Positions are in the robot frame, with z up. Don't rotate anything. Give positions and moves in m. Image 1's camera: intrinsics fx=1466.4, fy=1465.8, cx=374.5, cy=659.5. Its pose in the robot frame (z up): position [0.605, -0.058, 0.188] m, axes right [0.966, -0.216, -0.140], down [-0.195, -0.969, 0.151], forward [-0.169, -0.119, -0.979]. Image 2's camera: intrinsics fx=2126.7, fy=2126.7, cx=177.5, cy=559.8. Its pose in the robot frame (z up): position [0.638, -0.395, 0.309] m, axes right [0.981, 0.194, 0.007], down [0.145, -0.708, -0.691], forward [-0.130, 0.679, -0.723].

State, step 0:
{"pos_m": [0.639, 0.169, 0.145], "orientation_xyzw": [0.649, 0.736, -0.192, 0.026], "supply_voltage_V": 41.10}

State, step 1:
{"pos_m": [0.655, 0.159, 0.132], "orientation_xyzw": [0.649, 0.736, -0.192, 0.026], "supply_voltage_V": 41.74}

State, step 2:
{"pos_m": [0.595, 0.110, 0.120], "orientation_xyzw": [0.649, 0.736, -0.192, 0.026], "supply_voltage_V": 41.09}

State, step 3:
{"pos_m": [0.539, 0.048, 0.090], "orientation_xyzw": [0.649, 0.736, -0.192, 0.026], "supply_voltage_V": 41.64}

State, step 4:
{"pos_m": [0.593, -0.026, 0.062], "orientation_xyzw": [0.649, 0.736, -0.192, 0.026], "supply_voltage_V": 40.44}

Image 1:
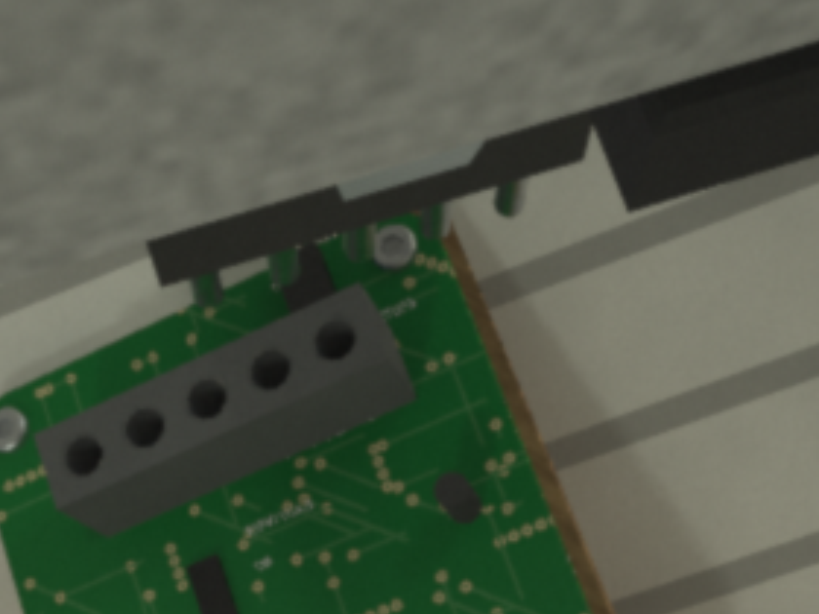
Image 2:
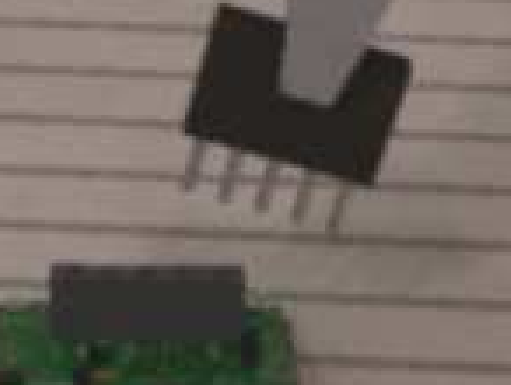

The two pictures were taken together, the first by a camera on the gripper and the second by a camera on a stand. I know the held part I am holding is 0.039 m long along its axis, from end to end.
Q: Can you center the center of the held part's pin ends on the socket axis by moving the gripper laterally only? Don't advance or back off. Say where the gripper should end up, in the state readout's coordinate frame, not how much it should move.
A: [0.570, -0.032, 0.062]
